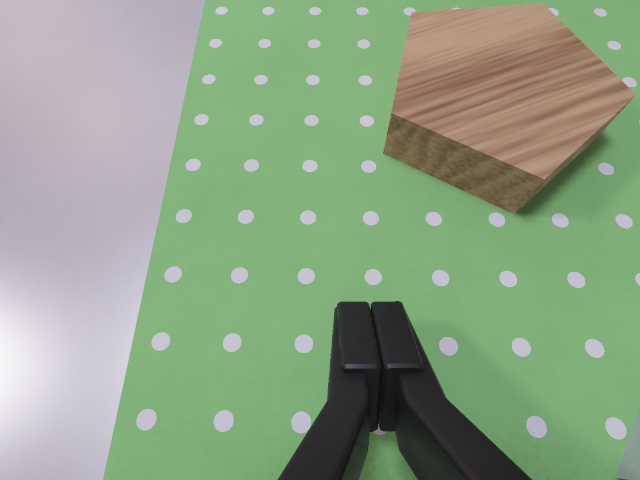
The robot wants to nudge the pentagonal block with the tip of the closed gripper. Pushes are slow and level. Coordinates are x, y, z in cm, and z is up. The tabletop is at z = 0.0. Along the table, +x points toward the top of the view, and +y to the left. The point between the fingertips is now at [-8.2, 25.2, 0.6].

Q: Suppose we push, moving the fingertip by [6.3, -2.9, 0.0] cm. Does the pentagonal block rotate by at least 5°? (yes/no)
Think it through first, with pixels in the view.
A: The push goes from [368, 330] to [460, 109].
In the view, it goes mostly up.
The center of mass is at [492, 97]. Projected to the push's height, it's at [489, 103].
The push's line passes left of the center of mass.
Pushing up, left of the center of mass, turns it clockwise.
Answer: yes

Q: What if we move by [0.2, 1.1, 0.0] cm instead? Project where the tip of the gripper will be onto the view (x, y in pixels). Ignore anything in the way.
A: [318, 322]

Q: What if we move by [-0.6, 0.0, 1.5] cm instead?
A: [378, 345]

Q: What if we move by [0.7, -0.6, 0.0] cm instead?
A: [393, 300]
